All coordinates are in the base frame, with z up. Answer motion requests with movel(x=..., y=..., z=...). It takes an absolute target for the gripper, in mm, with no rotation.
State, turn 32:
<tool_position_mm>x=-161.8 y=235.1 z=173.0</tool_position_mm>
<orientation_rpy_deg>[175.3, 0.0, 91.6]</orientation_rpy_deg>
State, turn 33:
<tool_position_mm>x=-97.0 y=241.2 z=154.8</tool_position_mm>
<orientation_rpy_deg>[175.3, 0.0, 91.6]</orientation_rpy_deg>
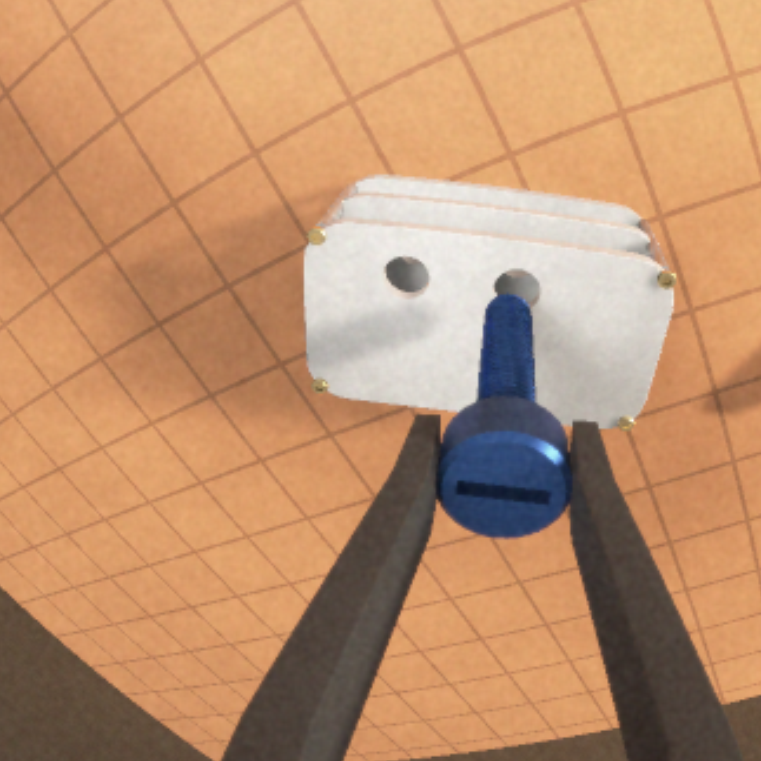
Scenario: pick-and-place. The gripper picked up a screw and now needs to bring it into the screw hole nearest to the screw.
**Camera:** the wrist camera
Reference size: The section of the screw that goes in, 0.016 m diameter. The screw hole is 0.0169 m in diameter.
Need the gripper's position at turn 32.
x=-161.8 y=235.1 z=173.0
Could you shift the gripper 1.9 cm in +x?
movel(x=-78.0, y=241.2, z=154.8)
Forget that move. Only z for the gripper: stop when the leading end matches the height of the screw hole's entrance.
movel(x=-97.0, y=241.2, z=139.1)
